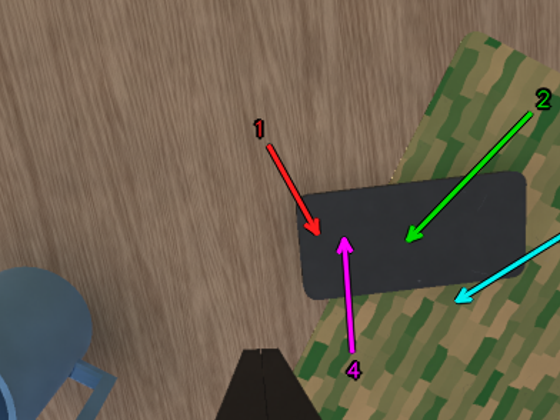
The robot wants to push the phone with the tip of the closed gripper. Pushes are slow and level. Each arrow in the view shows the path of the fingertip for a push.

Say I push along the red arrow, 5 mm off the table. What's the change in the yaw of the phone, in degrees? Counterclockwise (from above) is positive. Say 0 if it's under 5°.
13
